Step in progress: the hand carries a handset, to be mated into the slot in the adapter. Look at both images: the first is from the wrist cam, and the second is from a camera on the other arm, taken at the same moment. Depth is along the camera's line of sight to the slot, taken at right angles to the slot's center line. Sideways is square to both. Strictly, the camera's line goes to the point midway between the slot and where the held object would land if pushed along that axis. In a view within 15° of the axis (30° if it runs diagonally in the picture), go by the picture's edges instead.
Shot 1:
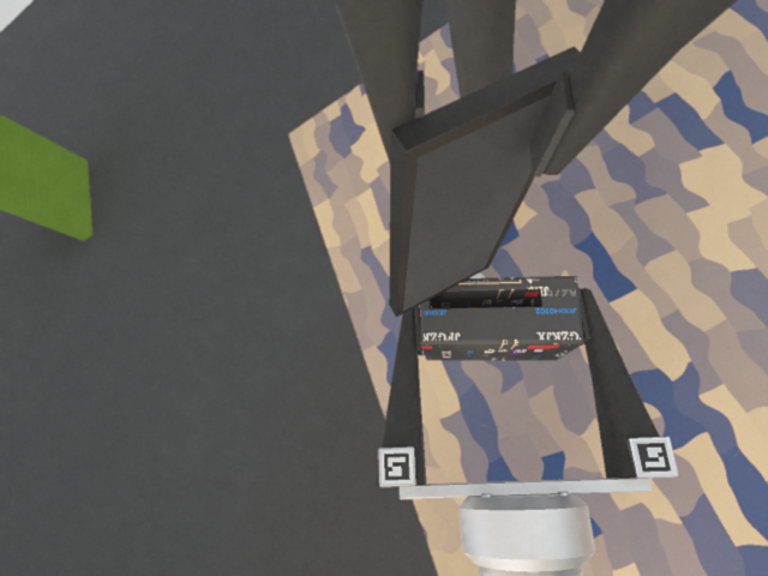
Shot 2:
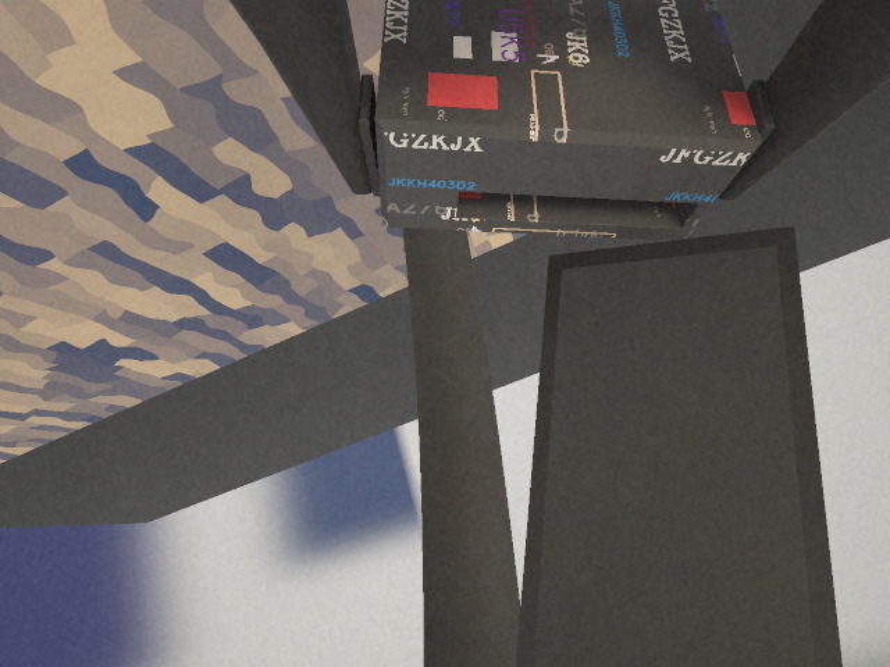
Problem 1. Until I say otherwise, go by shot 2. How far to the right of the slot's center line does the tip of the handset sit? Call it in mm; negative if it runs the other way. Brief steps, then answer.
Tip at [661, 249], slot at [575, 211]
Gap along the axis ≈ 6.6 mm
Pushed straight in, it lands at [657, 229]
Its miss has a component of 78.7 px to the right
Scale that way ≈ 4.05 px/mm
Offset = 78.7 / 4.05 = 19.4 mm
Final answer: 19.4

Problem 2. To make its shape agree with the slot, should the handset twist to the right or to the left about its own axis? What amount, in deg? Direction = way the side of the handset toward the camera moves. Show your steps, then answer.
Across its tip, its midline runs from [553, 261] to [792, 234]
Matched to the slot, that would run from [551, 232] to [771, 266]
So it's rolled about 30° to the left
Final answer: Right, 30°

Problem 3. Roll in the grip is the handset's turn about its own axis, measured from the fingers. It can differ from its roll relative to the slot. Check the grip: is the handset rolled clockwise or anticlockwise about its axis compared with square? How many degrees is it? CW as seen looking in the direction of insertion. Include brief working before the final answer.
Across its tip, its midline runs from [553, 261] to [792, 234]
Square in the fingers, that would run from [551, 232] to [771, 266]
So it's rolled about 30° anticlockwise
Final answer: Anticlockwise, 30°

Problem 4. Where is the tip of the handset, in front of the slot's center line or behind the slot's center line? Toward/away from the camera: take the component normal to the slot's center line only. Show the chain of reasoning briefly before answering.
Shot 2: tip at [661, 249], slot at [575, 211]
Shot 1: tip at [439, 286], slot at [484, 298]
Let g be the gap along the axis, d the offset away from shot 2's camera, and s the offset to the right in shot 2
s ≈ 19.4 mm
In shot 2 it looks 13.5 mm out along the axis: 0.79 g + 0.61 d - 0.05 s = 13.5
In shot 1 it looks -24.7 mm across the axis (right is positive): -0.66 d - 0.75 s = -24.7
Solving: g = 6.4 mm, d = 15.4 mm
Final answer: Behind

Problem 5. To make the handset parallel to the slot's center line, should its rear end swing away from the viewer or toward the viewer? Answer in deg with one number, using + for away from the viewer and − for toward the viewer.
-1

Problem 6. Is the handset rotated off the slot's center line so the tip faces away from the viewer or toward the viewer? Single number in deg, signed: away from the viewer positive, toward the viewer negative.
-1

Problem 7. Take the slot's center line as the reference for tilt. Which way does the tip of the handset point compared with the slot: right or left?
Right

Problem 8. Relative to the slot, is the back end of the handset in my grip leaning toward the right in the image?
No
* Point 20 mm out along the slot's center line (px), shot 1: [487, 288]
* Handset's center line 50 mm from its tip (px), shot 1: [451, 245]
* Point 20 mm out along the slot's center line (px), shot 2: [582, 277]
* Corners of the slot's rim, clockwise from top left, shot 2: [459, 192], [699, 204], [681, 228], [455, 217]
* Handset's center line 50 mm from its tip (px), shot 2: [662, 438]
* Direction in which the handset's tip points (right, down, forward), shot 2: [0.14, -0.92, 0.36]
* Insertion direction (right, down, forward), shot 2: [0.01, -0.90, 0.43]
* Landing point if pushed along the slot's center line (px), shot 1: [439, 289]

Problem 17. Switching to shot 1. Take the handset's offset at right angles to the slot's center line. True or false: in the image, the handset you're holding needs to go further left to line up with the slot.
False

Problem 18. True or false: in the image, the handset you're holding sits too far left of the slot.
True
